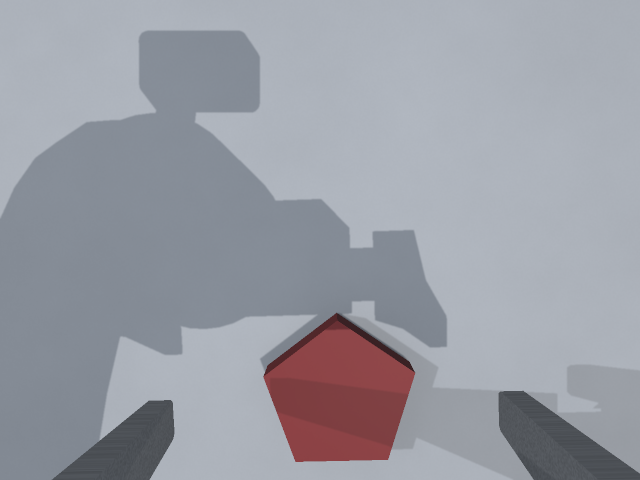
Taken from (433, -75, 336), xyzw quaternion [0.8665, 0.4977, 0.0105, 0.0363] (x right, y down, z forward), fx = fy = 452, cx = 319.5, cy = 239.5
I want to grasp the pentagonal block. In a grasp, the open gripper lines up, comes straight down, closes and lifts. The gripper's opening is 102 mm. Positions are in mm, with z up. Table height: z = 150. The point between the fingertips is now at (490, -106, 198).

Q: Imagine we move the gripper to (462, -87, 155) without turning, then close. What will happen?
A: The fingers miss it, and close on air.
